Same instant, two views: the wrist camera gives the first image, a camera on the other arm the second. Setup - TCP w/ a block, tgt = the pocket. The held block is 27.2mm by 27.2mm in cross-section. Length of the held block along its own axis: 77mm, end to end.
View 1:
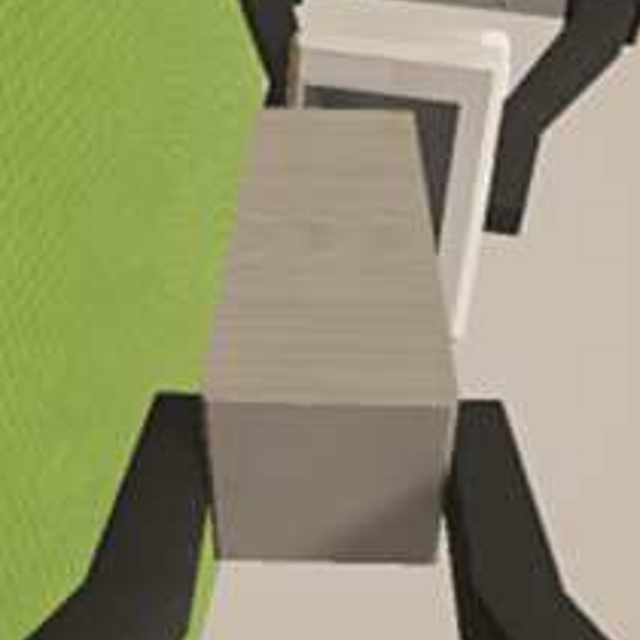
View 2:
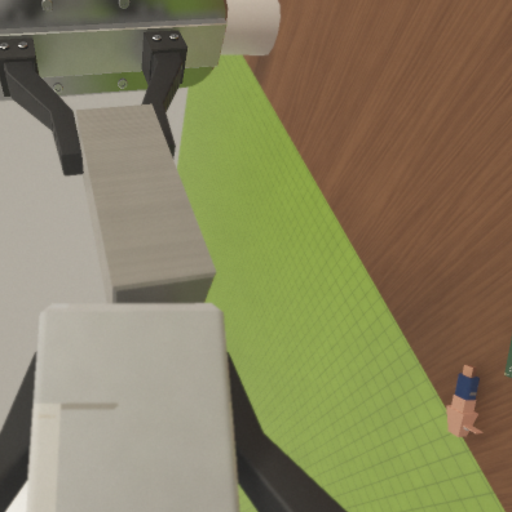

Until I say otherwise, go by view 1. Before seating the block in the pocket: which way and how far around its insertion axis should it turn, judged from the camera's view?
clockwise 3°
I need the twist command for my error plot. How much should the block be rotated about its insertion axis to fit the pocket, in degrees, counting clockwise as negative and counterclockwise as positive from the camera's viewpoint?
-3°
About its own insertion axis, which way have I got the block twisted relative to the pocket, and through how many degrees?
Counterclockwise, through 3 degrees.
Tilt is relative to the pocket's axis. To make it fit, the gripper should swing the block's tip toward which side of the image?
Right
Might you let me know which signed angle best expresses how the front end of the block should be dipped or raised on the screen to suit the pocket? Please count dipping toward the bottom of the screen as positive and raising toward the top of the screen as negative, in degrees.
+14°
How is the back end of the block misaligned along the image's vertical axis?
Tilted down
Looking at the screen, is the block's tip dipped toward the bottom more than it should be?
No
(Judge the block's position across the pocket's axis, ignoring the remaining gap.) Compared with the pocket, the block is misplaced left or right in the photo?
Left
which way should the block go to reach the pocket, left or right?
right
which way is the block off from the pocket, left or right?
left
